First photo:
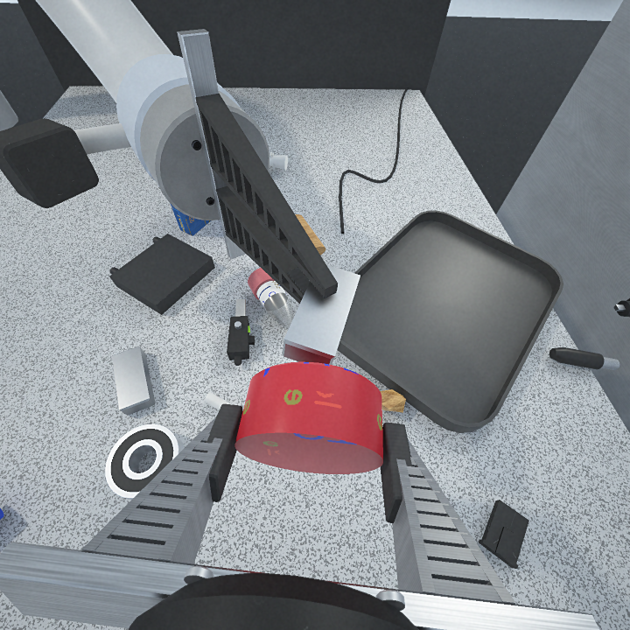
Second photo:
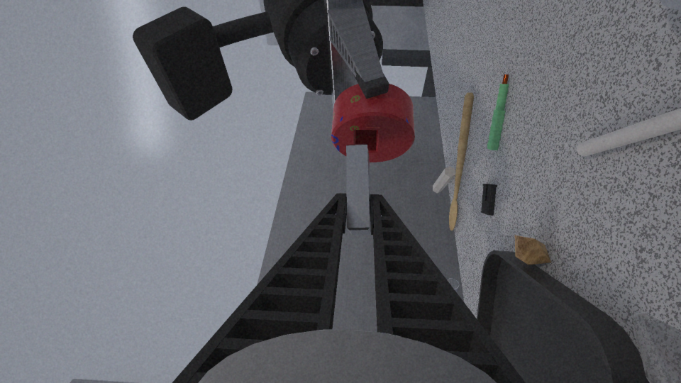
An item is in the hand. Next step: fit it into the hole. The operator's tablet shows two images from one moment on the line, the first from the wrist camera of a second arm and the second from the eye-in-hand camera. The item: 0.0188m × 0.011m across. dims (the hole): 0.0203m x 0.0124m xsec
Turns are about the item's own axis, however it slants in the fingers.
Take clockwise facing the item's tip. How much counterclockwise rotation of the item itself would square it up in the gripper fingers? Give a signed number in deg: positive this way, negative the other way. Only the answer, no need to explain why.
5.0
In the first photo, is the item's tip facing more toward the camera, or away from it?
Toward
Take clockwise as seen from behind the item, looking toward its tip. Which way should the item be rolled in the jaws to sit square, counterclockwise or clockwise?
Clockwise
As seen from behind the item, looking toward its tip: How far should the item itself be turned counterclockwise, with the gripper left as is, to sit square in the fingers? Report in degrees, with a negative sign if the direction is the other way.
-5.0
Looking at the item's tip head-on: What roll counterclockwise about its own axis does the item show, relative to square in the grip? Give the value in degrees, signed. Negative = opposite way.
-5.0
